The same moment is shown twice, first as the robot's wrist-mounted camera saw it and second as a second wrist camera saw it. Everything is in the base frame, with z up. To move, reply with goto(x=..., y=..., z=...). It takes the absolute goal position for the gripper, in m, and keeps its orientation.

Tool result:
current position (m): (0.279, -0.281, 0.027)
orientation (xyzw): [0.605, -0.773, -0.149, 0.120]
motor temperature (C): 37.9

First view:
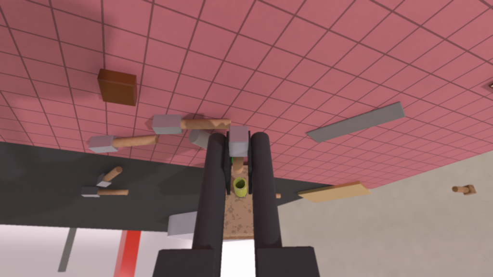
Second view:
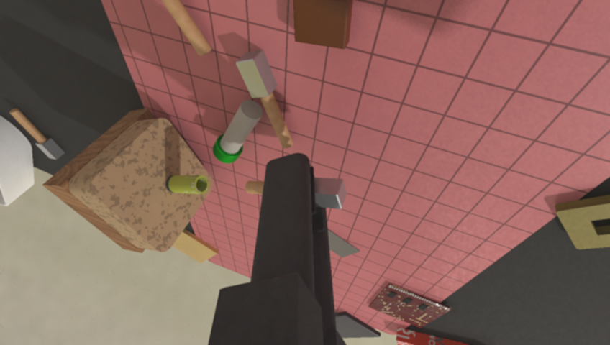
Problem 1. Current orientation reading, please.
[0.605, -0.773, -0.149, 0.120]
